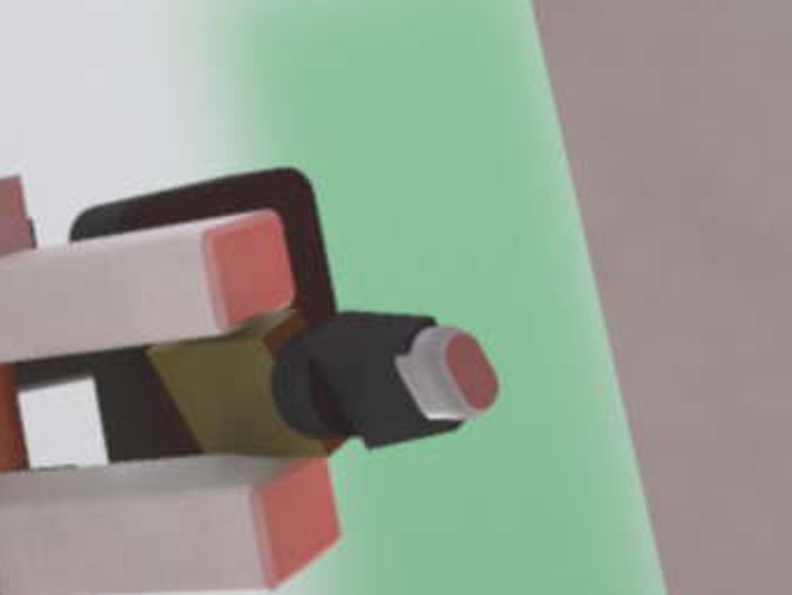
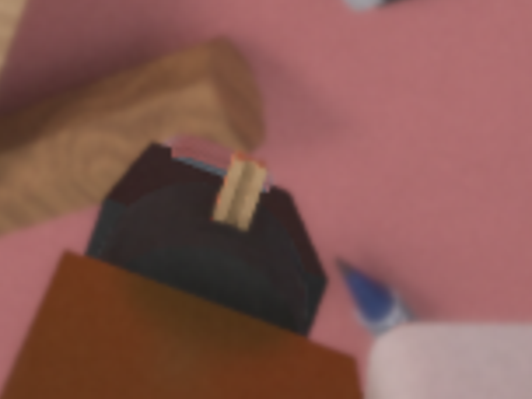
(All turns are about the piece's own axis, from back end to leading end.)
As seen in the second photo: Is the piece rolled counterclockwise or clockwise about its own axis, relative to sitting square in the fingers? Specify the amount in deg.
clockwise, 19 degrees
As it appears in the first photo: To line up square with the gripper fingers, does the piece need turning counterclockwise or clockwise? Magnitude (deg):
clockwise, 19 degrees
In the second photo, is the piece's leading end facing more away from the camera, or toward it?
away
